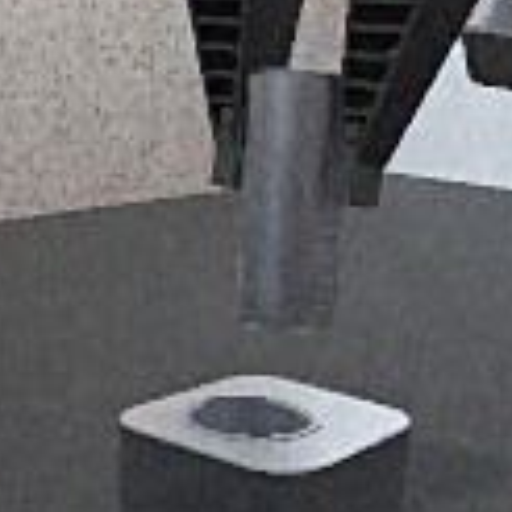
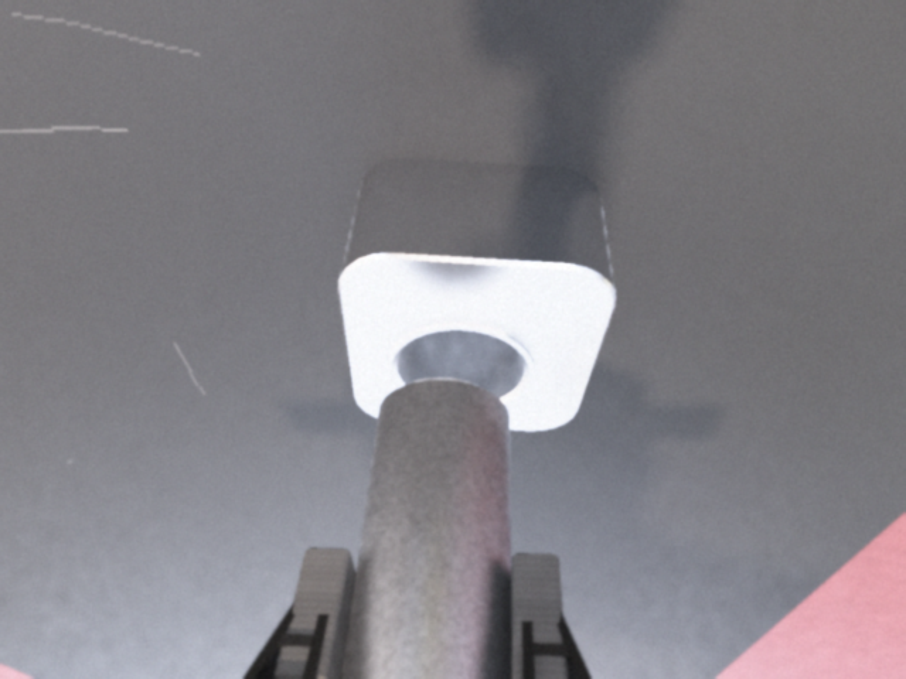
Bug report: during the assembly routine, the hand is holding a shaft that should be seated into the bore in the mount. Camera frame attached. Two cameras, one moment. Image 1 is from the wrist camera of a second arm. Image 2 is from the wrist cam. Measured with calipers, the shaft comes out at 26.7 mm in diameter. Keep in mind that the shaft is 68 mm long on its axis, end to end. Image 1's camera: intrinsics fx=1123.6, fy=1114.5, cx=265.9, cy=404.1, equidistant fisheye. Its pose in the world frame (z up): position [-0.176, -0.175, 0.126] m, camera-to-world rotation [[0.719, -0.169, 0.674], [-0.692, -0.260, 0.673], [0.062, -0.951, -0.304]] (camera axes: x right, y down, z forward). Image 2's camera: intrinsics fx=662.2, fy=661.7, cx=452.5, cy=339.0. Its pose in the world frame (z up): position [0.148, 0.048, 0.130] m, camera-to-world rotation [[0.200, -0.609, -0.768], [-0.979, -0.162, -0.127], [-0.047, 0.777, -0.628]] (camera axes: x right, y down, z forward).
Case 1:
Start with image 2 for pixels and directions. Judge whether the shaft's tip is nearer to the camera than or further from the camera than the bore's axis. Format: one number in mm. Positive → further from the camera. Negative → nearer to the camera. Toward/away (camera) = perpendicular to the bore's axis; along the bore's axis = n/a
-17.2

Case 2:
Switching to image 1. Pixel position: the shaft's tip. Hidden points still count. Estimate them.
[284, 322]

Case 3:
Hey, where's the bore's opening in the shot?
[249, 415]

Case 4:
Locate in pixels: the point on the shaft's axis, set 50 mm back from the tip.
[296, 137]

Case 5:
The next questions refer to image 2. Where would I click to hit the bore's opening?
[460, 374]

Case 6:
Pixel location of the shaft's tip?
[444, 409]

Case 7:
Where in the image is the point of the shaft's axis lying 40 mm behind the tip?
[431, 611]

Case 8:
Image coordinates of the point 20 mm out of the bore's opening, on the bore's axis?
[456, 445]

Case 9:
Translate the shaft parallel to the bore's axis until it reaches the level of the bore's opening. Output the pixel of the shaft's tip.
[449, 328]

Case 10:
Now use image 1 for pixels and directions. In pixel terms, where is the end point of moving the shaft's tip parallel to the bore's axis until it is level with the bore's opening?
[279, 399]

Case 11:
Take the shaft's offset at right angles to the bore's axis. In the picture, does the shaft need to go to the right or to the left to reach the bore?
It needs to go to the left.

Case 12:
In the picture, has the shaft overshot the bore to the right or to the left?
It has overshot to the right.
